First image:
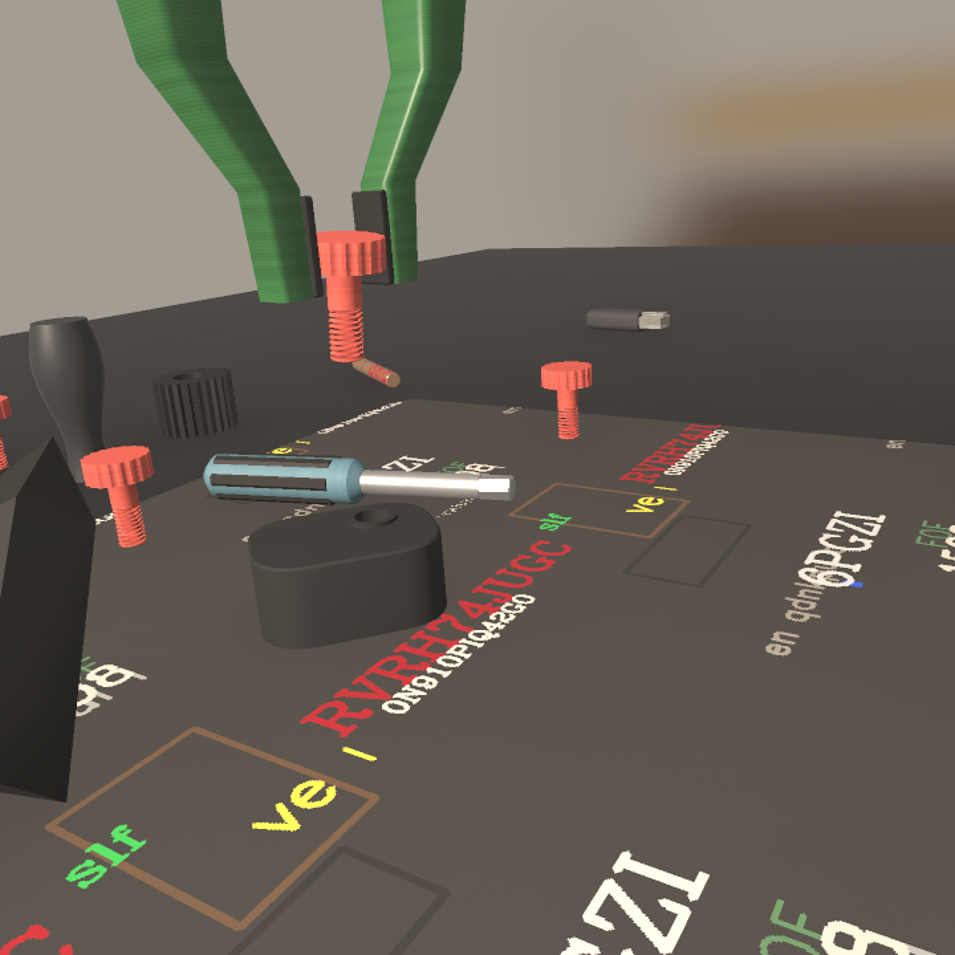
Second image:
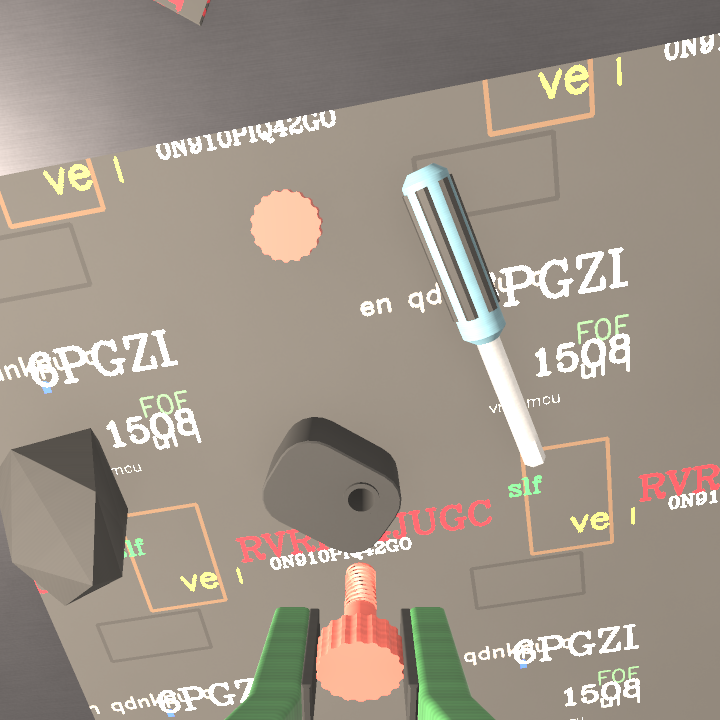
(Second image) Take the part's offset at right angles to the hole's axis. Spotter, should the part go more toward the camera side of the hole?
No

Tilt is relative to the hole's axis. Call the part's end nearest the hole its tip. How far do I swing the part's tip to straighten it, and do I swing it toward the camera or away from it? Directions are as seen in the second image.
7°, away from the camera

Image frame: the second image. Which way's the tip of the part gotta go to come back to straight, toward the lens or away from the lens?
Away
